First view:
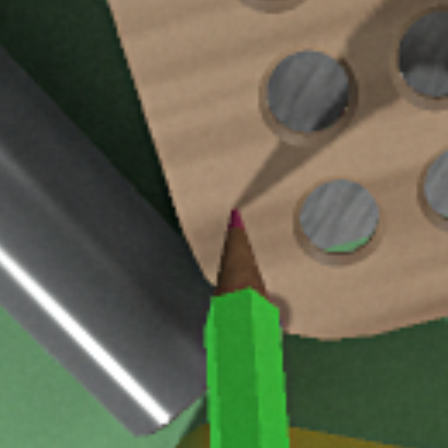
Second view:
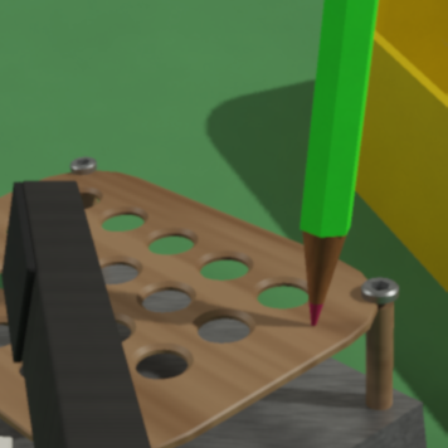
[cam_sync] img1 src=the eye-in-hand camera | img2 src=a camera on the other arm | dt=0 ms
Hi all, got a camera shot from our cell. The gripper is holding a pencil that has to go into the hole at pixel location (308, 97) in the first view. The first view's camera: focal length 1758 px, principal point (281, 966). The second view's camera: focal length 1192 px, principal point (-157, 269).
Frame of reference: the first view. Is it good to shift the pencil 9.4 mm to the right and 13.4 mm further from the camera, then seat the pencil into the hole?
No. That move goes the wrong way. Tilt the pencil's tail end 9° nearer to the camera, pivoting on its leading end. Move the pencil 9.4 mm to the right and 13.4 mm nearer to the camera. Then guide it straight in.
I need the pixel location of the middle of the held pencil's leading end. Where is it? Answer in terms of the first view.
(234, 211)
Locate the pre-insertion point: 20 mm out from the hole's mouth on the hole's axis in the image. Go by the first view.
(313, 178)
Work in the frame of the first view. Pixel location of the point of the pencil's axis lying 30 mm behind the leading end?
(245, 376)
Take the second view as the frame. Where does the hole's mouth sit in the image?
(223, 325)
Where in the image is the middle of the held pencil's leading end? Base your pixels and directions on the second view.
(313, 325)
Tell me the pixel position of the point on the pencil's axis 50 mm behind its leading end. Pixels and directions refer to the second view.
(343, 68)
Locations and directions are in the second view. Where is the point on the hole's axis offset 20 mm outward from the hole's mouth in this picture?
(217, 236)
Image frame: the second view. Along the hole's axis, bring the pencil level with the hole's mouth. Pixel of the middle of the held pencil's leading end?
(313, 326)
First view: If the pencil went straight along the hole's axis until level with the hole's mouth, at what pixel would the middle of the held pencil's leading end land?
(234, 210)
